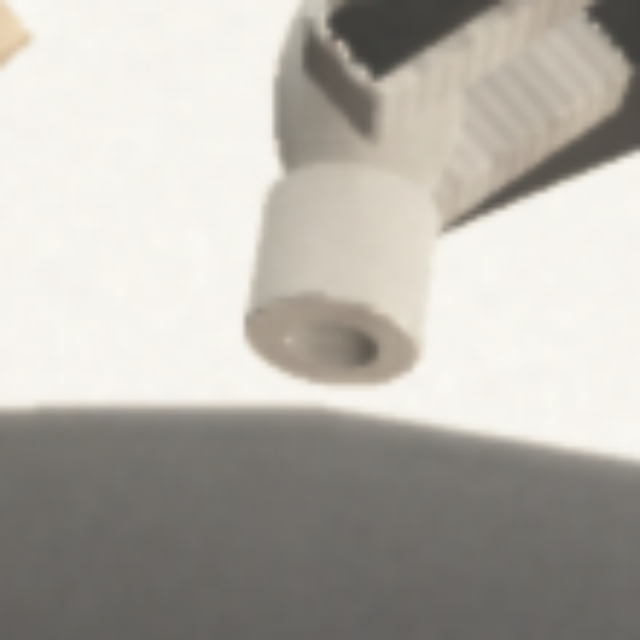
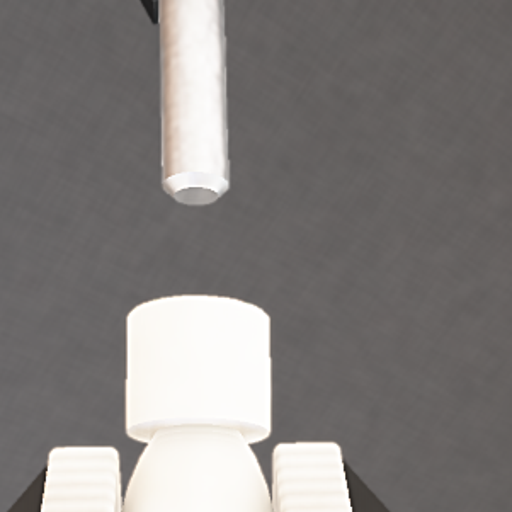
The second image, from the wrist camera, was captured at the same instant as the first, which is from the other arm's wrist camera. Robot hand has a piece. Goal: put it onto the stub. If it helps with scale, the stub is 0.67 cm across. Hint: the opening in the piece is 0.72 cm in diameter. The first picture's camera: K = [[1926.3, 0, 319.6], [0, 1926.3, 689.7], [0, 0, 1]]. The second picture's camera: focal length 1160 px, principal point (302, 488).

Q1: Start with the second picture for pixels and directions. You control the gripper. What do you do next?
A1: Move the piece 1.7 mm toward the camera. Then push it straight on.
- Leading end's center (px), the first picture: (332, 345)
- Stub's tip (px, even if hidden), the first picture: (333, 492)
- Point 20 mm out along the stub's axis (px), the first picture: (366, 260)
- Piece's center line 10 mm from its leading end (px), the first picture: (348, 234)
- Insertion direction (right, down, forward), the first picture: [-0.13, 0.95, -0.30]
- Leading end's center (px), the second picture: (198, 317)
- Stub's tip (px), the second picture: (196, 196)
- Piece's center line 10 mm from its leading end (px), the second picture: (198, 415)
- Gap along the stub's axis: 12.1 mm
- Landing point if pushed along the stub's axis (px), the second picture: (196, 203)
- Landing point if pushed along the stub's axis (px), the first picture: (311, 489)

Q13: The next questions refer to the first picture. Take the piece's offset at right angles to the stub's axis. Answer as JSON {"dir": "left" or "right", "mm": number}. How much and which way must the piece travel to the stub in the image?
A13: {"dir": "right", "mm": 1.7}
